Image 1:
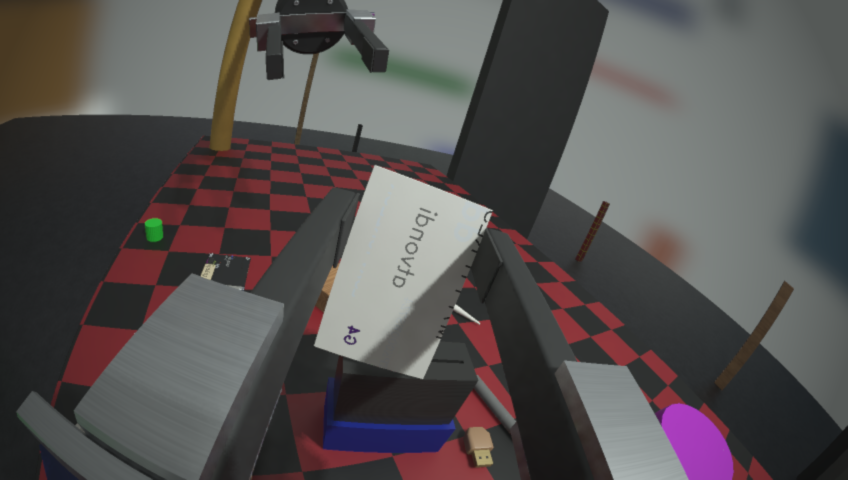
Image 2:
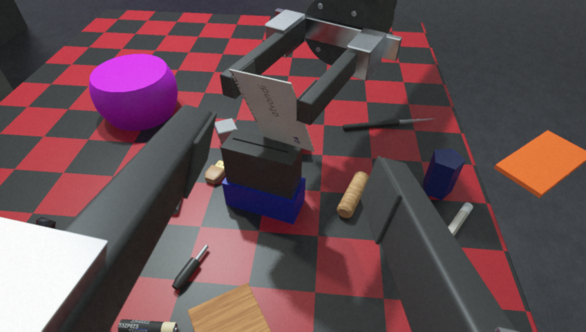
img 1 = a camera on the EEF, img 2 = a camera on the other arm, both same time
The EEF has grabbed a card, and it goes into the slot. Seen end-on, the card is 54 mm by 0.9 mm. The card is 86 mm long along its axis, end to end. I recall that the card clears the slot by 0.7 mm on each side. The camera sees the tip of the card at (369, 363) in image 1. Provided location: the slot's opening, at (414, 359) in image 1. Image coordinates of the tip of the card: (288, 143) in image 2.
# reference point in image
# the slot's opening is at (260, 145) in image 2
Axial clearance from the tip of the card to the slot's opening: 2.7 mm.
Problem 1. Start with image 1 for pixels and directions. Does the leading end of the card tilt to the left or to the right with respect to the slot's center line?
left

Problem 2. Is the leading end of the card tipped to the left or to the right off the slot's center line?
left

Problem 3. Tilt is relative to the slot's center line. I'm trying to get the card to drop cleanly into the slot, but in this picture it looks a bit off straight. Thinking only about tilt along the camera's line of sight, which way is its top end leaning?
Away from the camera

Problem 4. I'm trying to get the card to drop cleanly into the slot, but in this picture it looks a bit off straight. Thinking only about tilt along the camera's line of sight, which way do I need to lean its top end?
Toward the camera

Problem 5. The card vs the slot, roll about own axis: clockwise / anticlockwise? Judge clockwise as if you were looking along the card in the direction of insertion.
clockwise

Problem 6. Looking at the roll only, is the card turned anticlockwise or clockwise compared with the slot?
clockwise

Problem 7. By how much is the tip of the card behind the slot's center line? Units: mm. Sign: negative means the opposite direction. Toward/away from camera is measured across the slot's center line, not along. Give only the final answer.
-16

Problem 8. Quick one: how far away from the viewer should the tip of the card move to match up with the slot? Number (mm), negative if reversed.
16

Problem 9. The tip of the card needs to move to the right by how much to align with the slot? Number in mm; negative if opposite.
20

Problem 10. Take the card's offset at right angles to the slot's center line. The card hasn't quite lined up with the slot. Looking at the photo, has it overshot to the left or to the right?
It has overshot to the left.

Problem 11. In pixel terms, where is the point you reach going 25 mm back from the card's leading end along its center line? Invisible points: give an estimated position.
(386, 318)

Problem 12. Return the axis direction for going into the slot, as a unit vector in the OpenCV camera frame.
[-0.28, 0.87, 0.42]

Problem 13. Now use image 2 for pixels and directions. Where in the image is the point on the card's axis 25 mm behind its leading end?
(281, 127)

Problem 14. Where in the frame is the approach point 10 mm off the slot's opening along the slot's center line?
(259, 136)

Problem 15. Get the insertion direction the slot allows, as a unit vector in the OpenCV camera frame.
[0.00, 0.71, 0.70]

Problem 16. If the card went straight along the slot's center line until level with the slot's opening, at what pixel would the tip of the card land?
(288, 145)

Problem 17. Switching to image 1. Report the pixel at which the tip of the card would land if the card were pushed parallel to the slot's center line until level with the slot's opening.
(368, 367)

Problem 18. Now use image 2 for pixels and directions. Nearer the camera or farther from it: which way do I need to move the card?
Farther from it.

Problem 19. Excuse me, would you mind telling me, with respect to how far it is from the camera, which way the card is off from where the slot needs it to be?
Too near the camera

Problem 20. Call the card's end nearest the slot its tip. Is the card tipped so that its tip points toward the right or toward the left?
Its tip points toward the right.
